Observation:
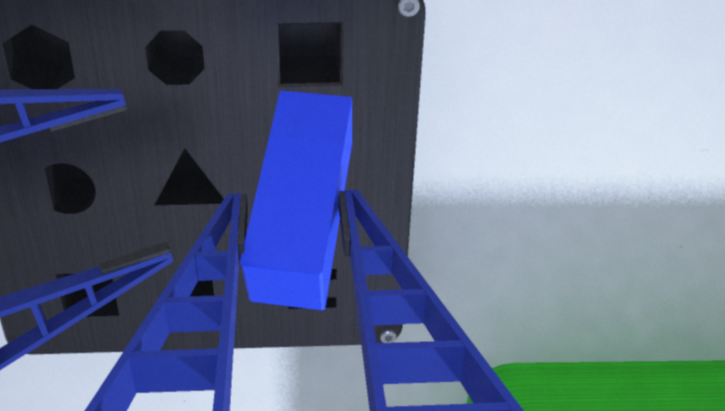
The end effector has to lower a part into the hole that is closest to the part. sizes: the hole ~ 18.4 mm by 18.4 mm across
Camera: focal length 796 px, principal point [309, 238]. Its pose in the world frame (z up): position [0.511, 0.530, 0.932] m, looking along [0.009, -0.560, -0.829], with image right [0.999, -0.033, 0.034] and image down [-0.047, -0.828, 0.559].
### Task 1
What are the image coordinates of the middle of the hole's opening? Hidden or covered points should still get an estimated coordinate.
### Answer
[309, 55]
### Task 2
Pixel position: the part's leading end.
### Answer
[317, 115]
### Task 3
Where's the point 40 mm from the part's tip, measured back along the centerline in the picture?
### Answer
[289, 257]
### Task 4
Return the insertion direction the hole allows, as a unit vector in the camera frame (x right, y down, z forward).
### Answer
[-0.03, -0.56, 0.83]
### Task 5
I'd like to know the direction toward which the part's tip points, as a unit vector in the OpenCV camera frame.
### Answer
[0.16, -0.84, 0.51]
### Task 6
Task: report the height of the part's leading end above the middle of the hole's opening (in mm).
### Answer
51 mm
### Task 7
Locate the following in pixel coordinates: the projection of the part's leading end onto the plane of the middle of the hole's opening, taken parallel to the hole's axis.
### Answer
[310, 40]
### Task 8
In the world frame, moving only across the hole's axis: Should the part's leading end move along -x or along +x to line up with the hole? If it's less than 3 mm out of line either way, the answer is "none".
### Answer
none
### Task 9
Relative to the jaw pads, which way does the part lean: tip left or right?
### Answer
right
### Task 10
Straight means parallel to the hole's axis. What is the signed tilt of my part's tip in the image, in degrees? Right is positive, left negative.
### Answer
12.9°
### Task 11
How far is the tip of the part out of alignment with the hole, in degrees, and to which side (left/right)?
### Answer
12.9 degrees, right
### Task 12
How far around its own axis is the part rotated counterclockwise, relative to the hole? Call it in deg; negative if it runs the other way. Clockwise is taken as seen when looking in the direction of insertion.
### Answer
0.4
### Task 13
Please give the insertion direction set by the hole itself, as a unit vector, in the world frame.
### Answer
[0.00, 0.00, -1.00]
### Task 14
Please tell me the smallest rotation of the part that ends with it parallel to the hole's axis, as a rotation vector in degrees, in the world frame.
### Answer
[-24, 12, 0]
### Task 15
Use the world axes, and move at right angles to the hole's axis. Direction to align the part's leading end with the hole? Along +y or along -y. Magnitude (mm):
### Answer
-y, 4 mm
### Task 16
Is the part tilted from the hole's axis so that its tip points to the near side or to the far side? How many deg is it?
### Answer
near side, 23.9°
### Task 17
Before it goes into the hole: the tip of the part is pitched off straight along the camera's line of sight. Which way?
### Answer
Toward the lens
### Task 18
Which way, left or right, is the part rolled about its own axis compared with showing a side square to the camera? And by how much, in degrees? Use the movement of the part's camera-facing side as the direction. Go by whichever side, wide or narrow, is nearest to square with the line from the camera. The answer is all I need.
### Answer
left, 9.2°
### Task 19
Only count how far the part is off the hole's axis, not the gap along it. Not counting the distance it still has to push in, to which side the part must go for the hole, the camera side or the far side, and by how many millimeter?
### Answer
To the far side, 4 mm.
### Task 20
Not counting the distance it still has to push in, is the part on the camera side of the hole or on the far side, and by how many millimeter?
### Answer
On the camera side, 4 mm.
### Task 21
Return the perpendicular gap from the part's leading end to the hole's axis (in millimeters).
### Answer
4 mm
